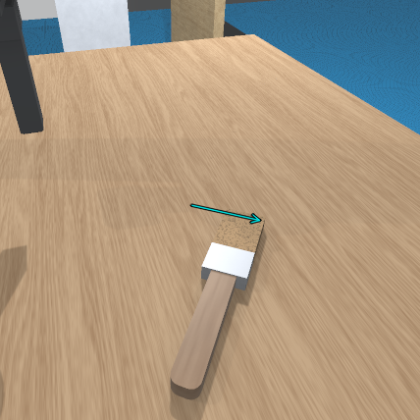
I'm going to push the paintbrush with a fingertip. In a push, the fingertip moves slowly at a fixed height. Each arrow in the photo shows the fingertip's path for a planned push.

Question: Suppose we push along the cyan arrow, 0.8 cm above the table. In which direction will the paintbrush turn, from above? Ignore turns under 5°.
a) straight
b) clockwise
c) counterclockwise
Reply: b

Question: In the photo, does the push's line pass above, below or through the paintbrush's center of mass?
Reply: Above it

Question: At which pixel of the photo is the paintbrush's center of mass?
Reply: [223, 277]

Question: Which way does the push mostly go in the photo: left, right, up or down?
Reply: right

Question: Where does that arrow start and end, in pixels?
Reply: From [191, 205] to [259, 220]
